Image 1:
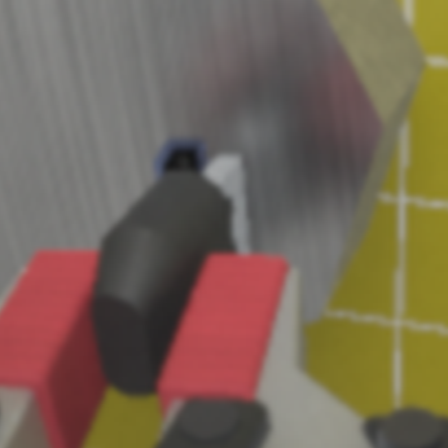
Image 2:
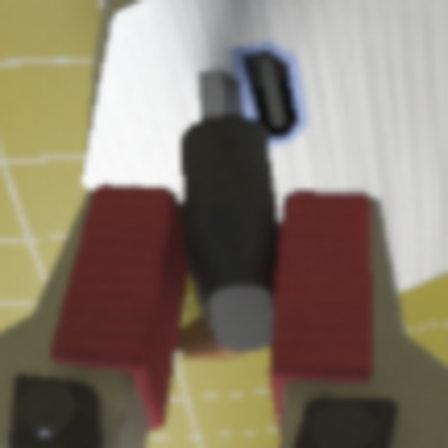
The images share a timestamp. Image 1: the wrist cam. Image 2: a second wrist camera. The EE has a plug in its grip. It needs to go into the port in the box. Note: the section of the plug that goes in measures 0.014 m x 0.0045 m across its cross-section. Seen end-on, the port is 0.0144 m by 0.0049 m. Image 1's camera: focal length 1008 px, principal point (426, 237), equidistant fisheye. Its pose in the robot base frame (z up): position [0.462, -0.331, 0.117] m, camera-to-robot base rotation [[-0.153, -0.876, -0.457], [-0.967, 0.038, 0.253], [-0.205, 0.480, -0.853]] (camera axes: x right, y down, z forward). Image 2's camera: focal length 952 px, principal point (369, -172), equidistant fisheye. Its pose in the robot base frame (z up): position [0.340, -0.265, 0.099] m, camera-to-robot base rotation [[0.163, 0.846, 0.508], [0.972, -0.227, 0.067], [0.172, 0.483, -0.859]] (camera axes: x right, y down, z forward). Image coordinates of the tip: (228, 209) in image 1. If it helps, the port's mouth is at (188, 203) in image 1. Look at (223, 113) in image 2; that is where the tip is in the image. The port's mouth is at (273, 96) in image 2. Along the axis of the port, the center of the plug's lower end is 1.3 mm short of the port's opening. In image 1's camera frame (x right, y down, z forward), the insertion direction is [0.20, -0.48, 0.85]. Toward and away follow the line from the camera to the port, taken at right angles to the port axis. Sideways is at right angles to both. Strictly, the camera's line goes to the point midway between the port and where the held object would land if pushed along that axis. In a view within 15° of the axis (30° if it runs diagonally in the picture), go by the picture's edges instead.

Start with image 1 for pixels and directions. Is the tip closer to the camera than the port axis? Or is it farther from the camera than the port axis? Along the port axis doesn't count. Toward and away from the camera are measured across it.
Closer
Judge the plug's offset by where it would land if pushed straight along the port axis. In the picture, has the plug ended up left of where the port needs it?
No
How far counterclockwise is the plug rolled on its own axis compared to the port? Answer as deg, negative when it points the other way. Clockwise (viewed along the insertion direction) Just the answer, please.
-5
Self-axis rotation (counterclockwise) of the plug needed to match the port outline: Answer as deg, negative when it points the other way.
+5
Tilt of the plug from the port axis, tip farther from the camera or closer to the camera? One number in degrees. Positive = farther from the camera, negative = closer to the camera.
0
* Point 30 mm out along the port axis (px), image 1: (64, 348)
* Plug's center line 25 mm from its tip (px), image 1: (132, 333)
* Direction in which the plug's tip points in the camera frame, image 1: [0.21, -0.49, 0.85]
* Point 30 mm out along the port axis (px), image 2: (306, 324)
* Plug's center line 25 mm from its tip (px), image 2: (241, 299)
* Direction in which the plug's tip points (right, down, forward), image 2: [-0.18, -0.48, 0.86]
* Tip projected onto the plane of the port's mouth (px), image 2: (222, 104)
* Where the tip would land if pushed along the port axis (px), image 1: (233, 204)
